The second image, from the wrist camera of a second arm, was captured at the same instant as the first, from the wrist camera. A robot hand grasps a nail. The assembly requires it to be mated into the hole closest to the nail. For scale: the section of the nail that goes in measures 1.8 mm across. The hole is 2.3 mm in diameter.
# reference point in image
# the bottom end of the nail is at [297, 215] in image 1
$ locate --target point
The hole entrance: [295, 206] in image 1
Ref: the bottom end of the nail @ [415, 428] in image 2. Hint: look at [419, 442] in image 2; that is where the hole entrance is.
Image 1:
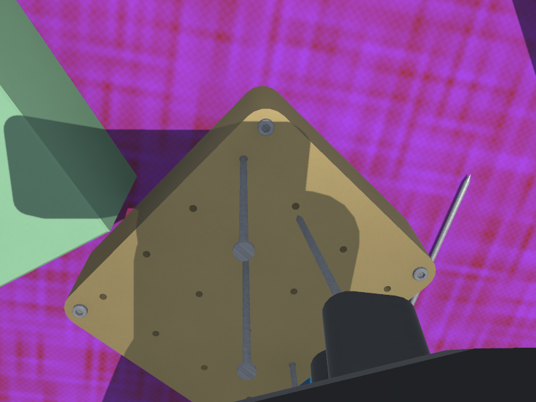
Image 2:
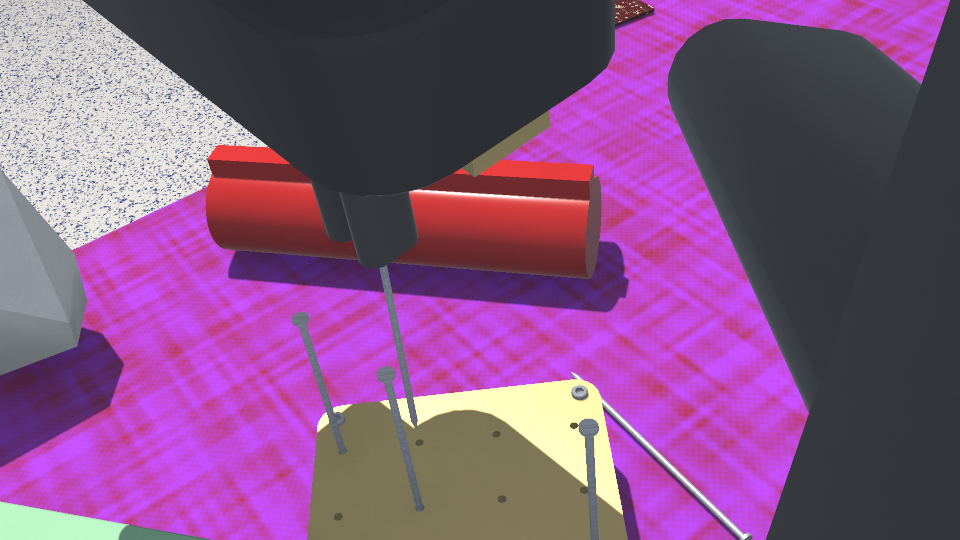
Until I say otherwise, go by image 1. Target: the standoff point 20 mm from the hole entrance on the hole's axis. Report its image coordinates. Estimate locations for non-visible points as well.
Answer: [302, 240]
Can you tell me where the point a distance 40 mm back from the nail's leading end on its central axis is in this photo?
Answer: [333, 285]
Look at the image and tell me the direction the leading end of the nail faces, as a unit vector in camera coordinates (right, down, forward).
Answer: [-0.13, -0.34, 0.93]
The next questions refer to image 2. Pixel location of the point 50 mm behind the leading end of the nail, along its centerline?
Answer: [384, 273]
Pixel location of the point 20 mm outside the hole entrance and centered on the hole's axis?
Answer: [407, 393]
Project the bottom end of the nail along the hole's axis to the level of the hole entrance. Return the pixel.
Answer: [419, 442]
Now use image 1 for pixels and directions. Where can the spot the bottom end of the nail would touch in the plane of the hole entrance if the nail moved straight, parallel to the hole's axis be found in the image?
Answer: [295, 206]
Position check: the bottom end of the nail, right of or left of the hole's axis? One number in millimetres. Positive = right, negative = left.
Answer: 0.0
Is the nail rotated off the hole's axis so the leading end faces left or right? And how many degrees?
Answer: left, 6 deg
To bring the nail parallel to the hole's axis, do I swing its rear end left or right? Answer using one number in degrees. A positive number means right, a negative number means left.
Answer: -6
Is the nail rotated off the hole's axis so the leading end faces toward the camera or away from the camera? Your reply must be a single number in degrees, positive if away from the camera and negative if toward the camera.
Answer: +4
